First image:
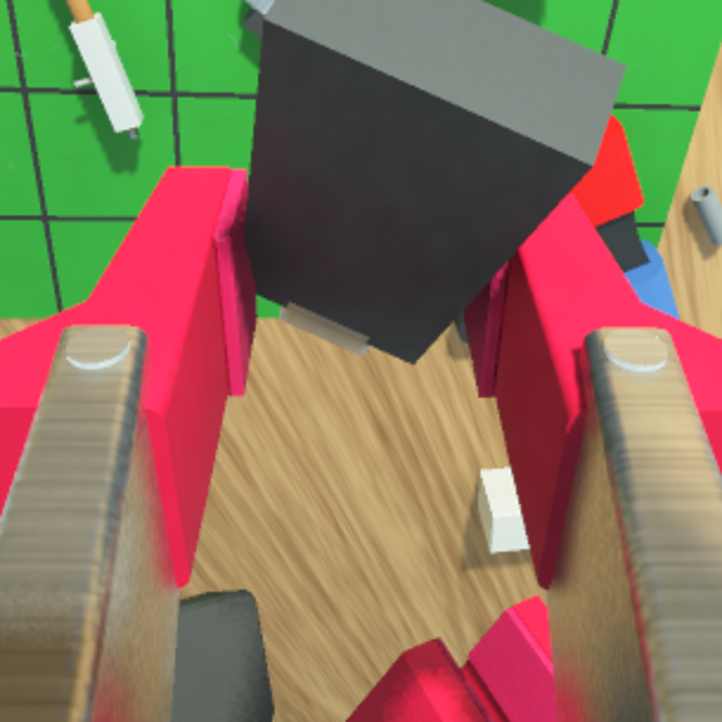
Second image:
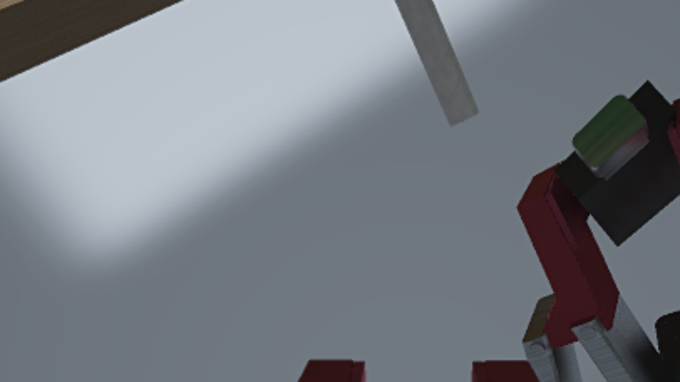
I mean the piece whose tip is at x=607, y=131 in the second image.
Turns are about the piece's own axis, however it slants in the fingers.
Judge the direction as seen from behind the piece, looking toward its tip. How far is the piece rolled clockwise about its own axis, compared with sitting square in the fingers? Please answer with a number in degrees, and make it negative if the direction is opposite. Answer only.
22
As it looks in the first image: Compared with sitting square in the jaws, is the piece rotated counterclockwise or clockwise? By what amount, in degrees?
clockwise, 22 deg
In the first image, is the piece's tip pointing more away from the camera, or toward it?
away
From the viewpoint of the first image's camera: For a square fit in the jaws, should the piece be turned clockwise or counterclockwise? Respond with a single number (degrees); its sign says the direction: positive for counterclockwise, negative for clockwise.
22
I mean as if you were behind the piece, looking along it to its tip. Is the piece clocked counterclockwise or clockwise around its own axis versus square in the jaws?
clockwise
